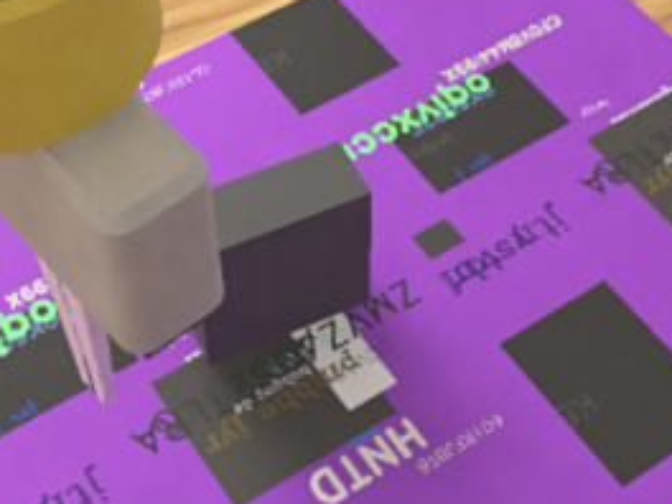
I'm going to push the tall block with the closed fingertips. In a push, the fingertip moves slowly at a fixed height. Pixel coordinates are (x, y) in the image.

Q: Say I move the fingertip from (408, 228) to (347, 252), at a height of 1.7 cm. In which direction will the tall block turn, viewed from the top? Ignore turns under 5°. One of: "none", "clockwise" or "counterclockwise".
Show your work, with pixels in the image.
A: In the image, it goes mostly left.
The center of mass is at (273, 255). Projected to the push's height, it's at (275, 281).
The push's line passes through the center of mass.
Pushing left, through the center of mass, slides it with almost no turn.
Answer: none
